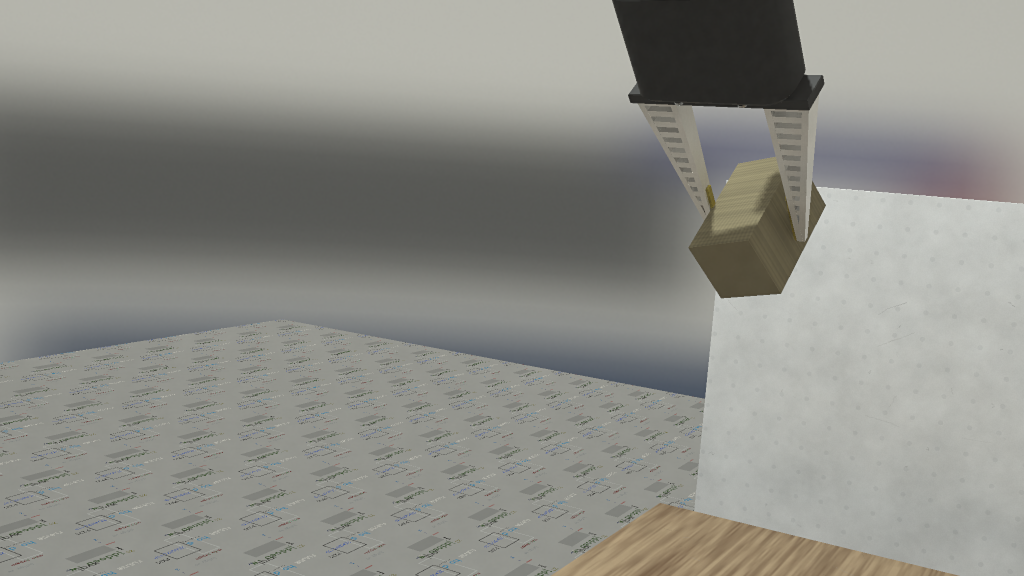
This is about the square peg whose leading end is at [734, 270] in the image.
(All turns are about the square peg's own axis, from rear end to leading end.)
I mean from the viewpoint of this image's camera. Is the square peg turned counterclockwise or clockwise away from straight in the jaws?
counterclockwise
